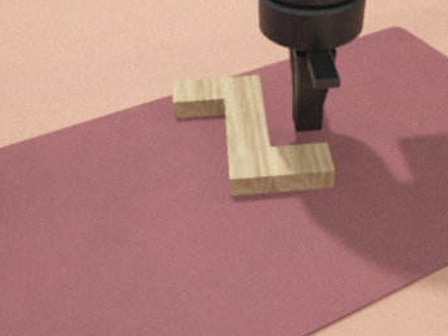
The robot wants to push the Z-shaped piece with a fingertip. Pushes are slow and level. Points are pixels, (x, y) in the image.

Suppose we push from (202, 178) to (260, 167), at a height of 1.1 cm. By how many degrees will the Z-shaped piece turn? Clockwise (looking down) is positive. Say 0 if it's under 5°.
-19
